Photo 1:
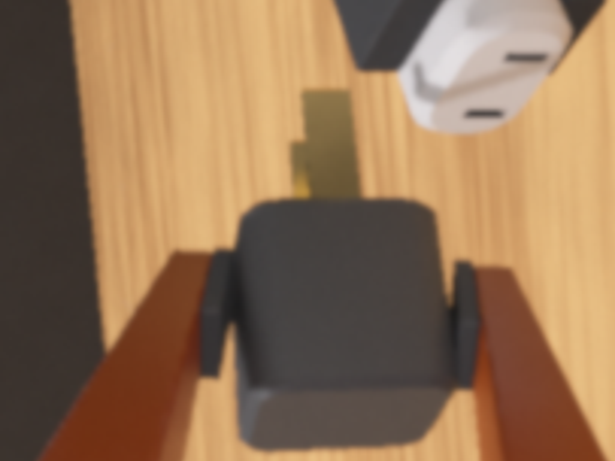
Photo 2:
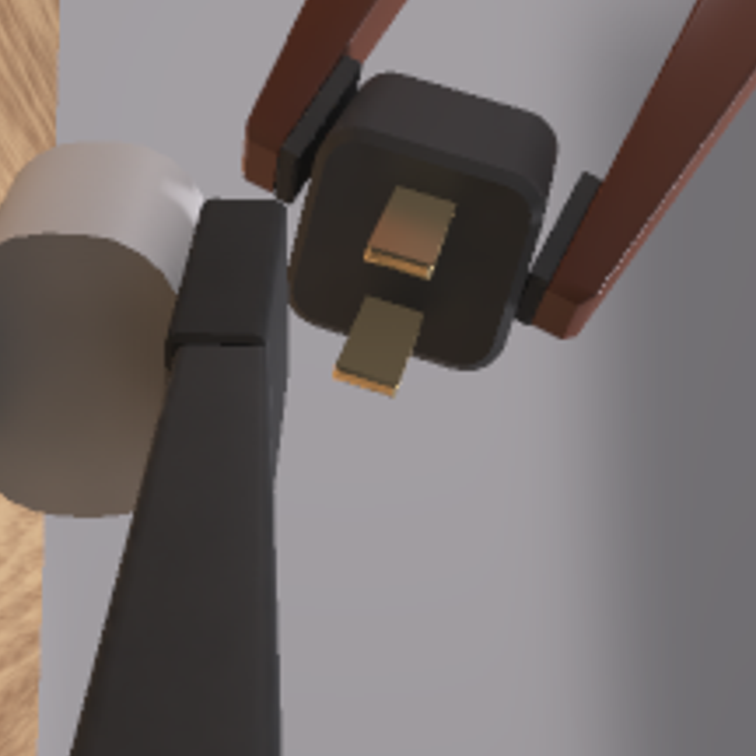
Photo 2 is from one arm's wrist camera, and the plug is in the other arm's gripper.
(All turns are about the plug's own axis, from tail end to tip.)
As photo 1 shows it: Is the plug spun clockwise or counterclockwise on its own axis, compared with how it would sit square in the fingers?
Clockwise
